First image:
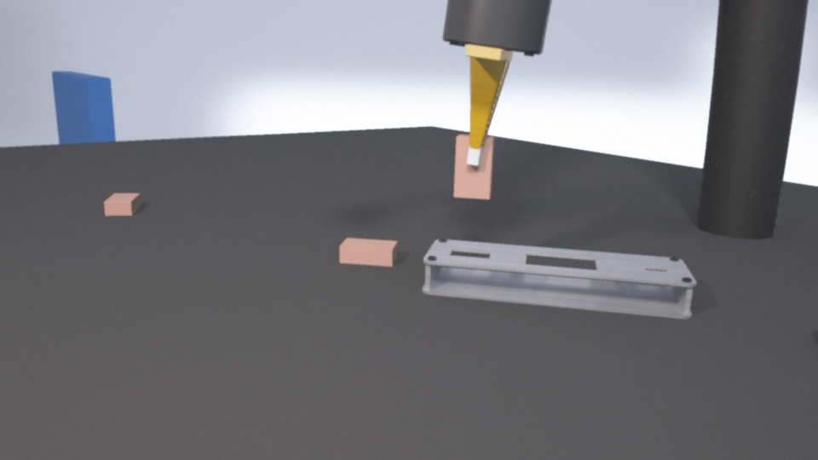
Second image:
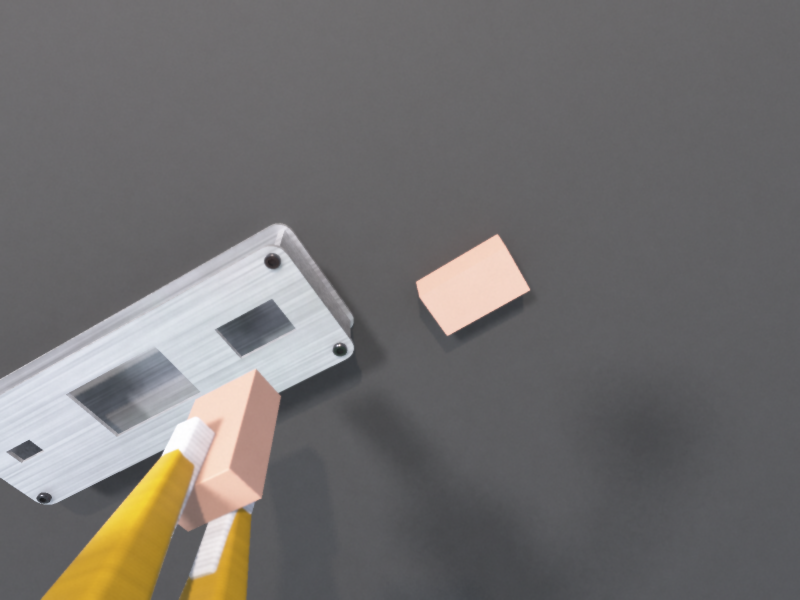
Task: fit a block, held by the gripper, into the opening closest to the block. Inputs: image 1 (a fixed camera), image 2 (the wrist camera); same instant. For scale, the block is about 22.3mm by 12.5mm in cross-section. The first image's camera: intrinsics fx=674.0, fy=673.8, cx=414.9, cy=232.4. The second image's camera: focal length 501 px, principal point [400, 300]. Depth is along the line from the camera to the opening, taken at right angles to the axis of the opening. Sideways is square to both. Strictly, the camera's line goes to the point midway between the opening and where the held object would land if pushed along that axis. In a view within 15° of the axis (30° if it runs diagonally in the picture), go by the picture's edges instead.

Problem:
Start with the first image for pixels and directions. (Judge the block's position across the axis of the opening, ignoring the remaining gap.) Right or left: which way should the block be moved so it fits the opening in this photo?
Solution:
right
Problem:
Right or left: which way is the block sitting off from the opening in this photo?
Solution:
left
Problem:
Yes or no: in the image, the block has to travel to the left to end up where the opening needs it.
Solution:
No
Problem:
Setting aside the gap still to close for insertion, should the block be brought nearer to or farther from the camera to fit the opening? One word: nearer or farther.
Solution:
nearer
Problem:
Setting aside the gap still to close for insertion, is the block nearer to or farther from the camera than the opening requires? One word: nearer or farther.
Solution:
farther
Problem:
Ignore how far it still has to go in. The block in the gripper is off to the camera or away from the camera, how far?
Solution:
Away from the camera, 0.6 mm.
